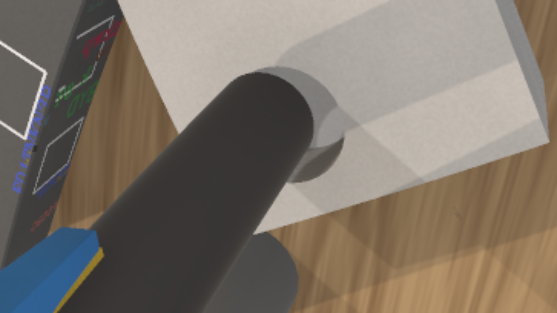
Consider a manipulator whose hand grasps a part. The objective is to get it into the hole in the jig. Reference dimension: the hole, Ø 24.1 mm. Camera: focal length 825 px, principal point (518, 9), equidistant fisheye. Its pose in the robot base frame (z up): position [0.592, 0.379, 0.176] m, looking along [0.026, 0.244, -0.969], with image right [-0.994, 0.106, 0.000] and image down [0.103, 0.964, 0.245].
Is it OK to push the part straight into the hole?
No. Swing the part's back end 3° right and 3° up in the image, pivoting on its tip. Move the part 3.3 mm down in the image. Then slide it straight in.
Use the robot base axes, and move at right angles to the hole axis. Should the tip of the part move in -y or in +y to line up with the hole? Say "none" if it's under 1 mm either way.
+y
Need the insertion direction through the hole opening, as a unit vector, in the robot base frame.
[0.00, 0.00, -1.00]
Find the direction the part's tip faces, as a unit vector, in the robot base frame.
[-0.06, -0.04, -1.00]
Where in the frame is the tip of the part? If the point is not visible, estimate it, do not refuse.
(265, 120)
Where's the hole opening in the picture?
(283, 126)
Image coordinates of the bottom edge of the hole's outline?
(289, 183)
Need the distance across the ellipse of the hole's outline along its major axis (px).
126 px
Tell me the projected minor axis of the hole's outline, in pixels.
110 px
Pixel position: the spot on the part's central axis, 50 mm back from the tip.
(145, 272)
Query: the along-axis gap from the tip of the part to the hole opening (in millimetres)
5.2 mm
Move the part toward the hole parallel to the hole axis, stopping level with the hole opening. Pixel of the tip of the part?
(273, 110)
